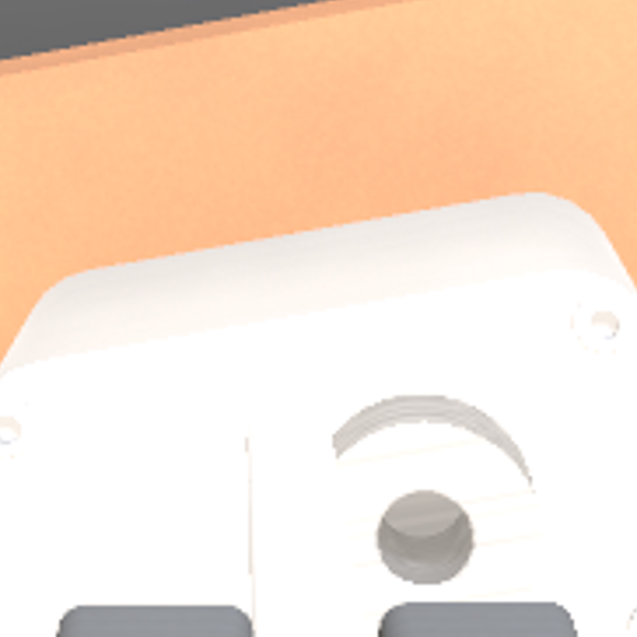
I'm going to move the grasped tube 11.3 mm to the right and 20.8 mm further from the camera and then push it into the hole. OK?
No. Swing the grasped tube's tail end 3 degrees to the left, pivoting on its tip. Then make that move, and slide it straight in.
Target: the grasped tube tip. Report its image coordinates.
(288, 442)
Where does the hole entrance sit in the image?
(425, 539)
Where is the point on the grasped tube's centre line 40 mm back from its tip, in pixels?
(305, 613)
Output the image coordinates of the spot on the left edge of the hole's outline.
(377, 540)
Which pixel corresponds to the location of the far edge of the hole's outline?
(426, 586)
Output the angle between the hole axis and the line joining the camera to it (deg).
18 degrees
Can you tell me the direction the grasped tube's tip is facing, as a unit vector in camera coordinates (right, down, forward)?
[0.00, -0.02, 1.00]
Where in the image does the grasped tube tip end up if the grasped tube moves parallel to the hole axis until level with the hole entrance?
(298, 321)
